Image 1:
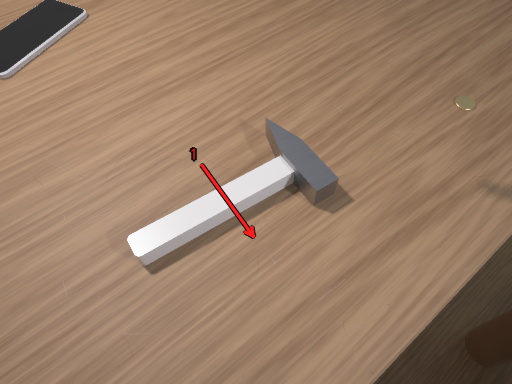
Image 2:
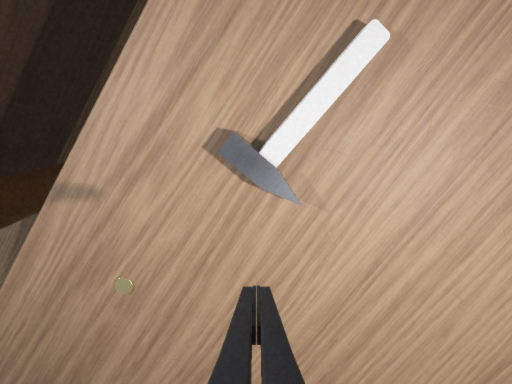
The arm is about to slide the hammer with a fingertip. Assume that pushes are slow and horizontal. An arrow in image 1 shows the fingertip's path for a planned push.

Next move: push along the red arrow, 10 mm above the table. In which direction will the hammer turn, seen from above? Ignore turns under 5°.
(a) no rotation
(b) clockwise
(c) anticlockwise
c

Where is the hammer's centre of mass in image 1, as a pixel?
(292, 167)
